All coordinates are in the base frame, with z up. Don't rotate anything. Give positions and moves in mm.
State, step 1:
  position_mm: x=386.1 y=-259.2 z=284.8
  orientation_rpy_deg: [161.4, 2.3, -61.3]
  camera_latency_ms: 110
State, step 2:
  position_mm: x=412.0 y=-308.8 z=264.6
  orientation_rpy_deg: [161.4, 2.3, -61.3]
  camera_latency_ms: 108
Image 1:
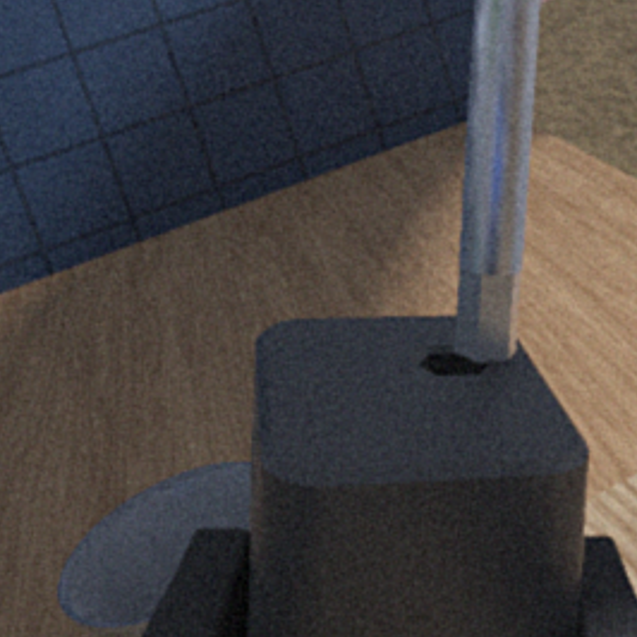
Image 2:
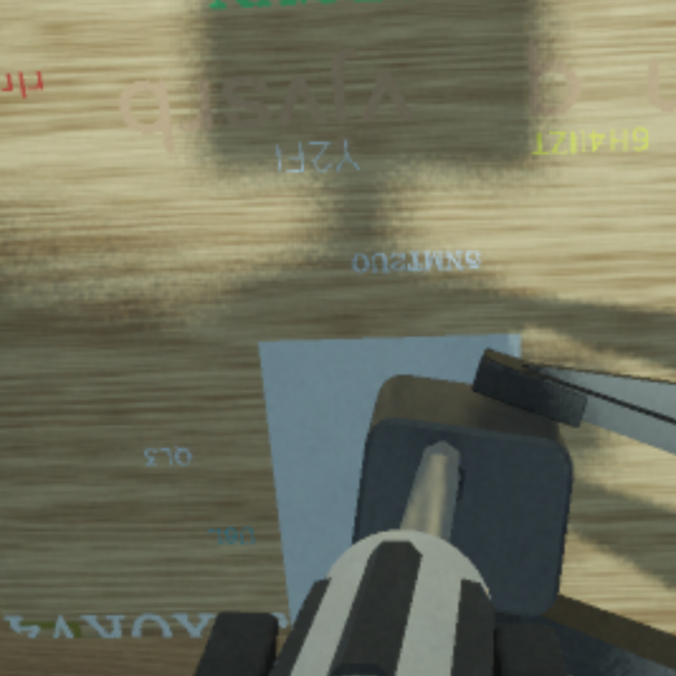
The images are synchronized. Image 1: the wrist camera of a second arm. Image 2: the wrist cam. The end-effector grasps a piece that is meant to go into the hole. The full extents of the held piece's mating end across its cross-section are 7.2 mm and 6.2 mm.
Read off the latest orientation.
[161.4, 2.3, -61.3]
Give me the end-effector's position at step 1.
x=386.1 y=-259.2 z=284.8
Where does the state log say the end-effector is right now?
x=412.0 y=-308.8 z=264.6
